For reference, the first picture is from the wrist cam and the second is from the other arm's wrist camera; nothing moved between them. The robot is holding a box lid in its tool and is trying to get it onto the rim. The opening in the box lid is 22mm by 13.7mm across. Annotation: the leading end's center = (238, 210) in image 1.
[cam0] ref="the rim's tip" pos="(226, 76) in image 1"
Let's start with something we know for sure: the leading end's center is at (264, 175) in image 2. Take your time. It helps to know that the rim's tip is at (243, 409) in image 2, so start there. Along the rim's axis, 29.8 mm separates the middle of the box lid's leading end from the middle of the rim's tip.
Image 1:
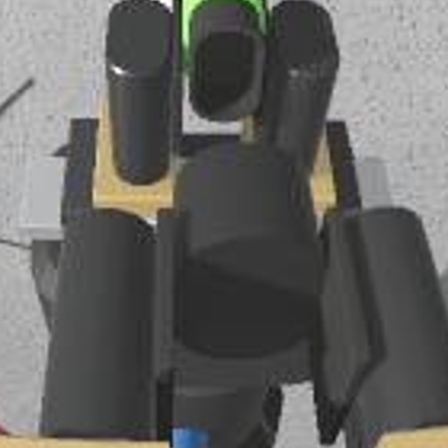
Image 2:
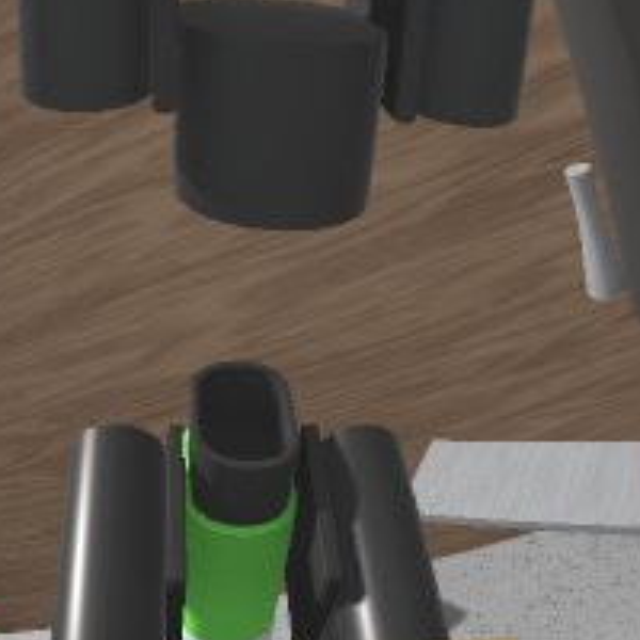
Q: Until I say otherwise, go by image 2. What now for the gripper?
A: Move the box lid 0.5 mm further from the camera. Then slide it straight on.

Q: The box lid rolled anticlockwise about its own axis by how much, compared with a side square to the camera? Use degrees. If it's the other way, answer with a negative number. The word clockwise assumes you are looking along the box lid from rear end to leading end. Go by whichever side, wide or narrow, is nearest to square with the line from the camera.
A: 8
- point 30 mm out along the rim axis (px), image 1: (238, 208)
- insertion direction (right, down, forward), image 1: [0.01, -0.60, 0.80]
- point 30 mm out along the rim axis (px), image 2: (264, 172)
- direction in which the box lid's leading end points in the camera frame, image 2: [-0.02, 0.87, 0.49]
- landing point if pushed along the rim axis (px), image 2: (244, 412)
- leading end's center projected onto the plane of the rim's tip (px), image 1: (226, 78)
